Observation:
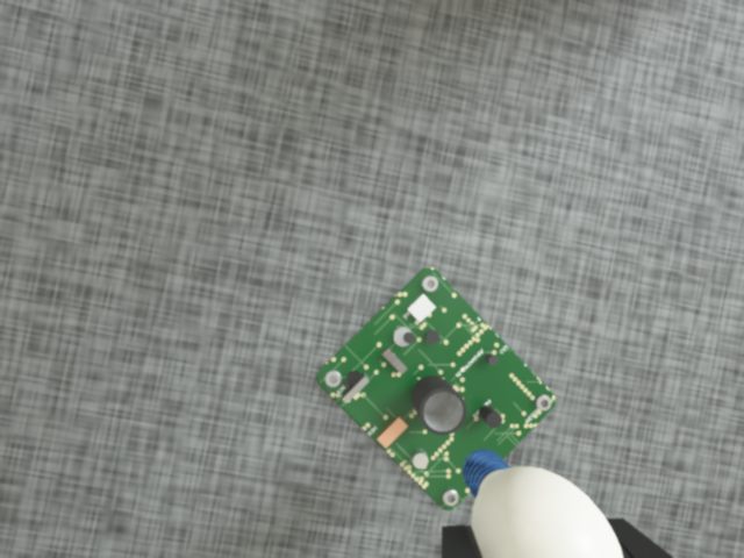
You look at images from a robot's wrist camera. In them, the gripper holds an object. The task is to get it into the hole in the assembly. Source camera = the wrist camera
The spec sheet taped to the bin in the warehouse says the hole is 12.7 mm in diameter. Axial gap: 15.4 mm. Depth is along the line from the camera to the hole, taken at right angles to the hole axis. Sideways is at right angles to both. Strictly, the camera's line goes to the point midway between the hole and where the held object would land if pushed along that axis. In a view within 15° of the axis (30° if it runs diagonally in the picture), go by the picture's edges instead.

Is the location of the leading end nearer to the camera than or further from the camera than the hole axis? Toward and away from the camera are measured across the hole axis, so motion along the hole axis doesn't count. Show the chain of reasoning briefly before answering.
Leading end at (483, 471), hole at (443, 411)
Gap along the axis ≈ 15.4 mm
Pushed straight in, it lands at (461, 441)
Its miss has a component of 34.8 px further from the camera
Scale that way ≈ 3.06 px/mm
Offset = 34.8 / 3.06 = 11.4 mm
Answer: Further

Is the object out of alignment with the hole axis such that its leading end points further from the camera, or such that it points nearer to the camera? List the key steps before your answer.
Leading end at (483, 471)
20 mm back along its center line: (522, 519)
If it were straight, that would be at (527, 531)
The difference has a component of 11.5 px nearer to the camera
At about 4.67 px/mm, that's 11.5 / 4.67 = 2.5 mm
Its back end leans asin(2.5 / 20) = 7° that way, so its leading end points further from the camera
Answer: Further
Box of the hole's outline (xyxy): [423, 392, 462, 431]
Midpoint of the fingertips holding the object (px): (531, 531)
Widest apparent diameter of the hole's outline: 40 px
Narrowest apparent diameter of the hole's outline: 38 px
